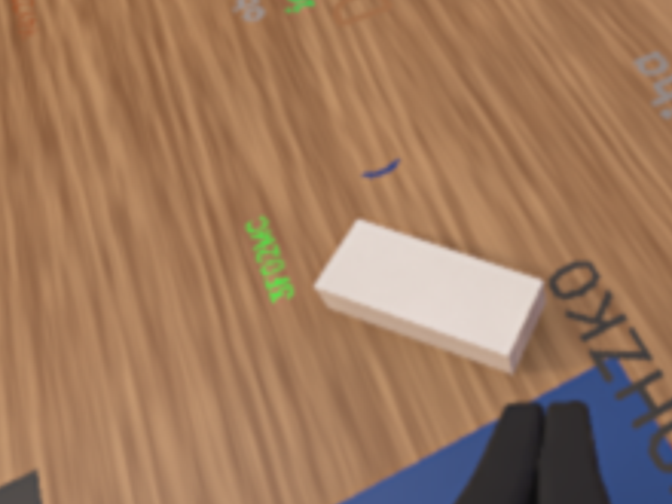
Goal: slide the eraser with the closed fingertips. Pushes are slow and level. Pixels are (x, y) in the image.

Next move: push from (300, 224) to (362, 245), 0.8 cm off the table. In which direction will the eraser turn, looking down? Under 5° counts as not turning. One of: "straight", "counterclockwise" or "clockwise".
straight
